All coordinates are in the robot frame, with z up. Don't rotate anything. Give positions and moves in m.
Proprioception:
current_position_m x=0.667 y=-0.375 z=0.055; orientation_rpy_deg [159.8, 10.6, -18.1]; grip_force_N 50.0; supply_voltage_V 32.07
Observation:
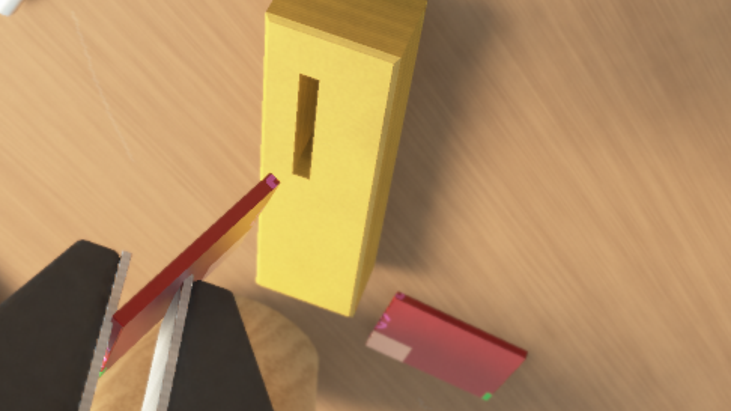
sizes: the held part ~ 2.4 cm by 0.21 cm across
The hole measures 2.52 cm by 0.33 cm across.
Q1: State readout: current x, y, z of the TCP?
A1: x=0.667 y=-0.375 z=0.055
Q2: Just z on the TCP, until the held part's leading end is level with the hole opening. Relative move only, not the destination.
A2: x=0.000 y=0.000 z=-0.022
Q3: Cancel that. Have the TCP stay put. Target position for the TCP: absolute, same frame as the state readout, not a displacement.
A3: x=0.667 y=-0.375 z=0.055
